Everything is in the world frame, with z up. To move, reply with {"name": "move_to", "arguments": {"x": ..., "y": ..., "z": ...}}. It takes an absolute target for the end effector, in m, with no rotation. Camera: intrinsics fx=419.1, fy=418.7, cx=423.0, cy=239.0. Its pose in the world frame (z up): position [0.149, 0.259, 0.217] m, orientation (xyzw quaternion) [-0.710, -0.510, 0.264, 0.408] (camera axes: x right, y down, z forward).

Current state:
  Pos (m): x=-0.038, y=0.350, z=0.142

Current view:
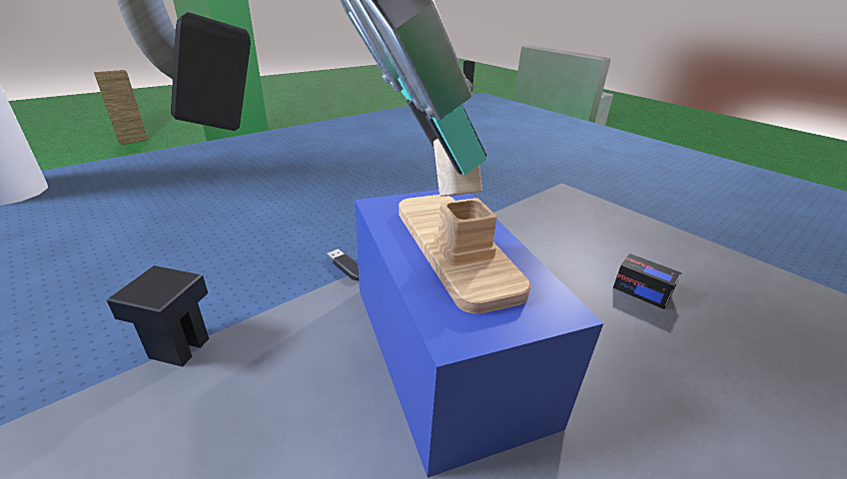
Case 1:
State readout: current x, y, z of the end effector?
x=-0.038, y=0.350, z=0.142
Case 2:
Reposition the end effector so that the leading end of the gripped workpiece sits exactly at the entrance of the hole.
{"name": "move_to", "arguments": {"x": -0.038, "y": 0.355, "z": 0.133}}
